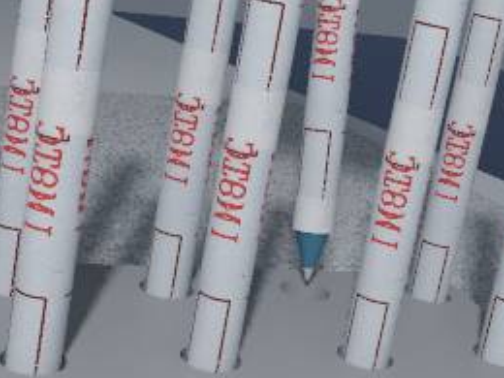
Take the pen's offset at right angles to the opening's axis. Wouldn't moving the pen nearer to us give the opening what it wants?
Yes

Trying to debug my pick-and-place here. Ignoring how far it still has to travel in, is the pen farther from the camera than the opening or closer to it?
Farther

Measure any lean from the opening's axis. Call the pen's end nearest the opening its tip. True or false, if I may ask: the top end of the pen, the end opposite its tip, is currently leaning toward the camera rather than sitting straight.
False

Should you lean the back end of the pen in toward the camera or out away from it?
toward

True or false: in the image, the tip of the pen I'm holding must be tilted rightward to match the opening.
False
